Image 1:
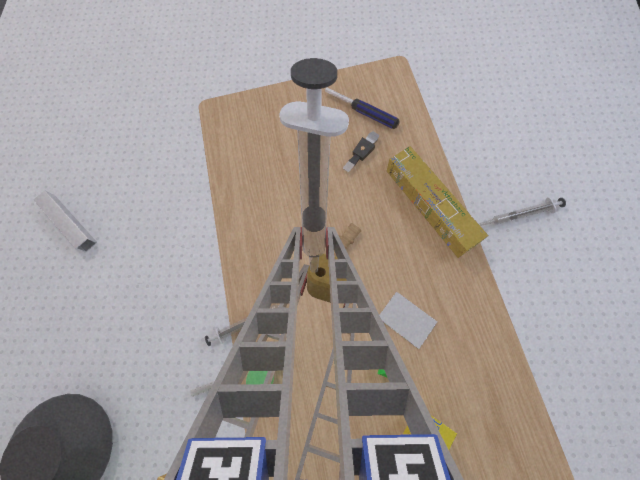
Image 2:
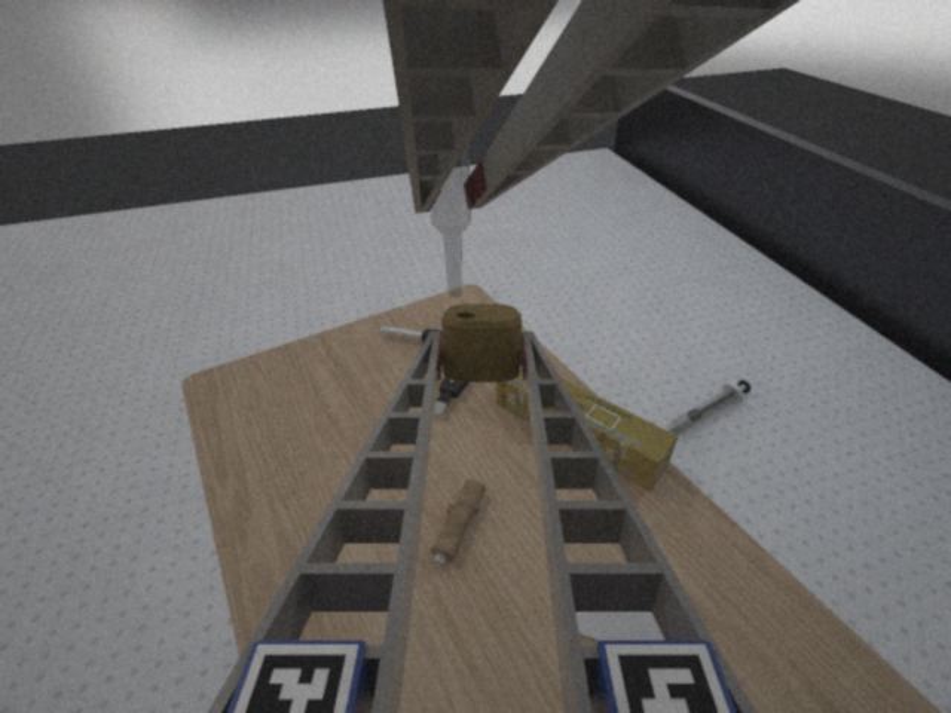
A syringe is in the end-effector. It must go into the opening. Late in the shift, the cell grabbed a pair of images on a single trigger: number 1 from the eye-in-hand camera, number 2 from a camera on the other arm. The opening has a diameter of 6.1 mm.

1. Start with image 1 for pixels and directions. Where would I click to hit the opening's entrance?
(320, 272)
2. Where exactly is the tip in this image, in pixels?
(314, 269)
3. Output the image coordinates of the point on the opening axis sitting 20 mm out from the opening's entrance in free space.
(322, 252)
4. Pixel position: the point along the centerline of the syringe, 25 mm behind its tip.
(314, 243)
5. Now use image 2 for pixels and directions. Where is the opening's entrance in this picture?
(465, 315)
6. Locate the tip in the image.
(455, 295)
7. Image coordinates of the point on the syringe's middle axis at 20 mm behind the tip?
(451, 225)
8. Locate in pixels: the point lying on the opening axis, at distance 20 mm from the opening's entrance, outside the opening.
(464, 249)
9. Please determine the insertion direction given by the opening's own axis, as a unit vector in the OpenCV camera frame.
[0.00, 0.93, 0.37]
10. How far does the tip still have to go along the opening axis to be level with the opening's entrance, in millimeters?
7 mm
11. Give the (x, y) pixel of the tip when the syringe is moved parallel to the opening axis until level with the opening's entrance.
(455, 318)
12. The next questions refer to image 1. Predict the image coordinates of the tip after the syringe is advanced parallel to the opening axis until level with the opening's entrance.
(313, 275)
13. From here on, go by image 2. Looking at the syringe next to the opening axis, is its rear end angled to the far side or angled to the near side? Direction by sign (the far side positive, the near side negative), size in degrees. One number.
-1
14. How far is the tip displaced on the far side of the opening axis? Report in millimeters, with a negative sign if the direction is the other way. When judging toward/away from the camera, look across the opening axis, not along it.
-3
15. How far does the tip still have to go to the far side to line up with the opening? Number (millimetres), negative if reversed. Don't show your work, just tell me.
3
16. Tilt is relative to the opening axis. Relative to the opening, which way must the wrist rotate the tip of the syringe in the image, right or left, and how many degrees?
Left, 2 degrees
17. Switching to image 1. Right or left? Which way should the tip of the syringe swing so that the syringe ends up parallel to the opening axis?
left
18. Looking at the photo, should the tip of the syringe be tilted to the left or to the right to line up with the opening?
To the left.
